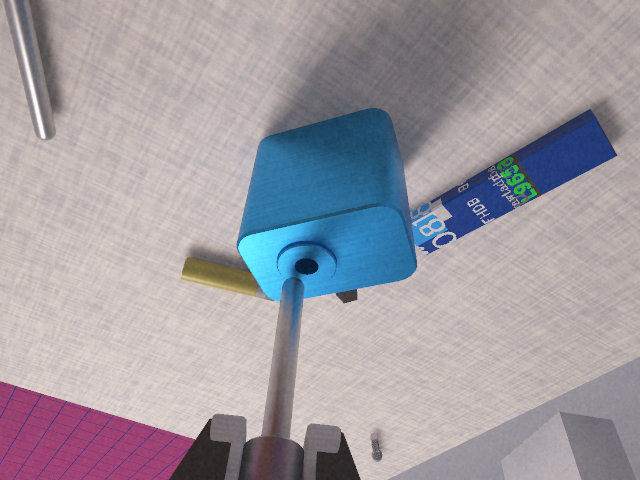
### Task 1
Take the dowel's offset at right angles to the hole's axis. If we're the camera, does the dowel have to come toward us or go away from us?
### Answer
toward us

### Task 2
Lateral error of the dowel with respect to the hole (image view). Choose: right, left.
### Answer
Left

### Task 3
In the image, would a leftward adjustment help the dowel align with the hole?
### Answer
No

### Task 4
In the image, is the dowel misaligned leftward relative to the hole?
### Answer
Yes
